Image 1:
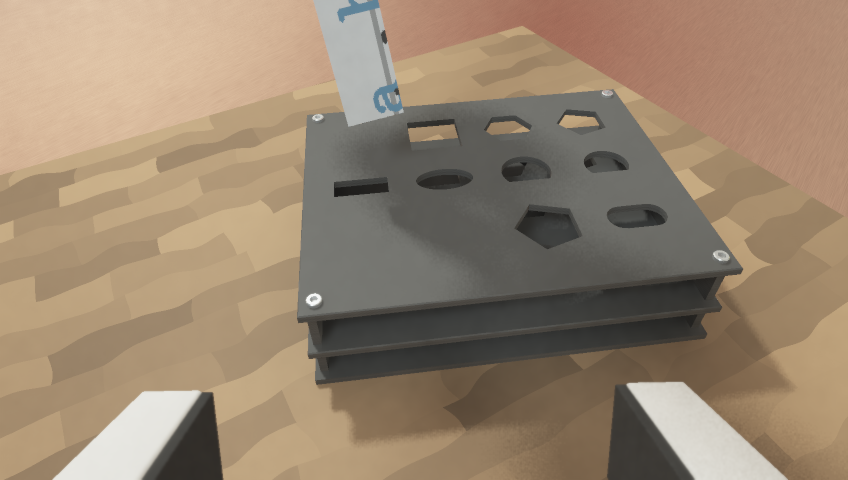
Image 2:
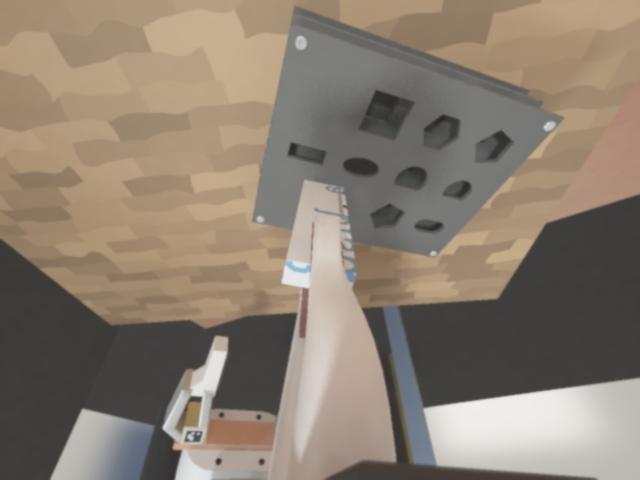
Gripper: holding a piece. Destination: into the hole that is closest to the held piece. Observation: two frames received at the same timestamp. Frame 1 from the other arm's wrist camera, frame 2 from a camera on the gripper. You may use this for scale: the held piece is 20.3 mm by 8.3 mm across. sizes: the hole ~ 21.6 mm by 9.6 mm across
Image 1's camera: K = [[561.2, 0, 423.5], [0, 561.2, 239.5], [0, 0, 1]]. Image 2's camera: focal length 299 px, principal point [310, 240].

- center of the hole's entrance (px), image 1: [361, 186]
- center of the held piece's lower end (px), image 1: [375, 117]
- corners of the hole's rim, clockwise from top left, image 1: [333, 181], [387, 176], [389, 191], [334, 197]
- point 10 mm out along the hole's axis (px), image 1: [358, 166]
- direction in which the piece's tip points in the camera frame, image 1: [0.20, 0.86, 0.46]
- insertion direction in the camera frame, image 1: [0.02, 0.71, 0.70]
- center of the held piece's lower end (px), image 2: [322, 191]
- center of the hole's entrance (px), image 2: [307, 154]
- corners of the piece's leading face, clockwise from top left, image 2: [304, 179], [343, 187], [339, 202], [301, 195]
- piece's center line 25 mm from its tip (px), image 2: [321, 210]
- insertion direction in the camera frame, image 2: [-0.01, -0.73, 0.68]
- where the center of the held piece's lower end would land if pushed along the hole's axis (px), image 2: [320, 158]
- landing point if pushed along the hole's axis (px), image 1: [381, 185]

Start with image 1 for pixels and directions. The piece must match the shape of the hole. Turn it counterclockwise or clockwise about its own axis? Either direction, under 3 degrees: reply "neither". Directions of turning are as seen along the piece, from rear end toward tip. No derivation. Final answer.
clockwise

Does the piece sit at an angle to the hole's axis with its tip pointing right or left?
right

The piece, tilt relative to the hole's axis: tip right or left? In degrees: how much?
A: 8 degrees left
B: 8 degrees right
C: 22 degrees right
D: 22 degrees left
B

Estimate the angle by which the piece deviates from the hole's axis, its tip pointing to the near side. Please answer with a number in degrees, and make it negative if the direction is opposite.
17

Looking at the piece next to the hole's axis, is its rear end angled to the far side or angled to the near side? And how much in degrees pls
far side, 17 degrees

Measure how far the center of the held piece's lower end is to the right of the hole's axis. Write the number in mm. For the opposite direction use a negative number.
8.2

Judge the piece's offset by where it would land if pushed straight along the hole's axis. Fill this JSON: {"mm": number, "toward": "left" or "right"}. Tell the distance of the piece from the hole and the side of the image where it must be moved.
{"mm": 8.2, "toward": "left"}

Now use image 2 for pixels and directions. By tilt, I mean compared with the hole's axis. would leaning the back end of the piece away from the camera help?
yes

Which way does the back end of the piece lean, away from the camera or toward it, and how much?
Toward the camera, 19 degrees.
